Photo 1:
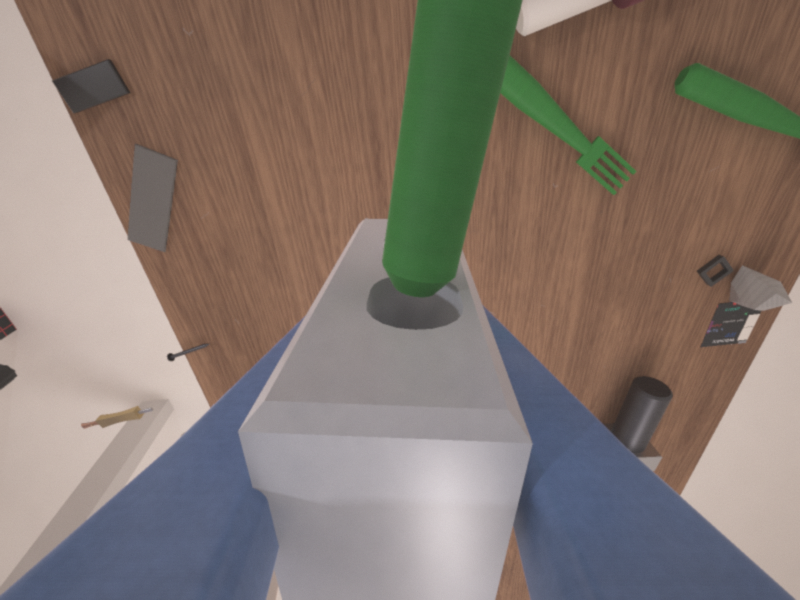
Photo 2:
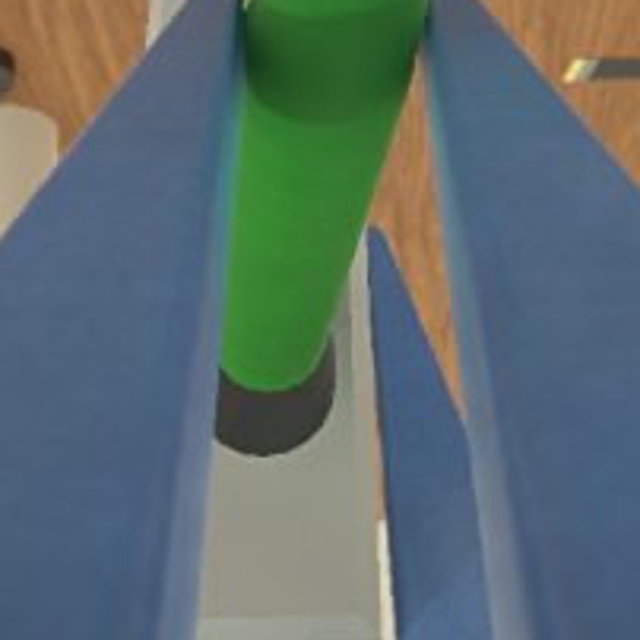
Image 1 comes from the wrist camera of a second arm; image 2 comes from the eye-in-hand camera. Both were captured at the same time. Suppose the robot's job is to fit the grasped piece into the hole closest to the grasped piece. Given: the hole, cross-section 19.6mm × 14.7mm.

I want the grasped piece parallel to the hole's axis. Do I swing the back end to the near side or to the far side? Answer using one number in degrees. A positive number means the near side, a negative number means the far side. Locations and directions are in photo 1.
-1
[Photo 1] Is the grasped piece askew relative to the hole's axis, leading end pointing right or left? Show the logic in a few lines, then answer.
Leading end at (415, 283)
30 mm back along its center line: (454, 70)
If it were straight, that would be at (421, 68)
The difference has a component of 33.6 px right
At about 7.88 px/mm, that's 33.6 / 7.88 = 4.3 mm
Its back end leans asin(4.3 / 30) = 8° that way, so its leading end points left
Answer: left
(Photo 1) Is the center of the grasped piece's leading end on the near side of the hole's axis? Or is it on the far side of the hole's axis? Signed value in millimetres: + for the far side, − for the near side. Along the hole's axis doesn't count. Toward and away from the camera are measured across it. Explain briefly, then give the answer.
Photo 1: leading end at (415, 283), hole at (414, 297)
Photo 2: leading end at (265, 328), hole at (265, 361)
Let g be the gap along the axis, d the offset away from photo 1's camera, and s the offset to the right in photo 1
s ≈ 0.0 mm
In photo 1 it looks 2.3 mm out along the axis: 0.9 g + 0.43 d = 2.3
In photo 2 it looks 3.4 mm out along the axis: 0.37 g + 0.91 d - 0.16 s = 3.4
Solving: g = 1.0 mm, d = 3.3 mm
Answer: 3.3
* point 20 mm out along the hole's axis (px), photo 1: (418, 162)
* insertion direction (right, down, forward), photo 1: [-0.01, 0.90, 0.44]
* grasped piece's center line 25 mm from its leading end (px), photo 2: (289, 218)
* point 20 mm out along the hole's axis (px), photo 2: (253, 278)
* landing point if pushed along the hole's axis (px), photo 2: (266, 331)
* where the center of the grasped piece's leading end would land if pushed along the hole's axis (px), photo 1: (414, 289)
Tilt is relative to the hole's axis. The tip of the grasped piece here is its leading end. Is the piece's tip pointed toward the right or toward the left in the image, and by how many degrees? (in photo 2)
Toward the left, 8°
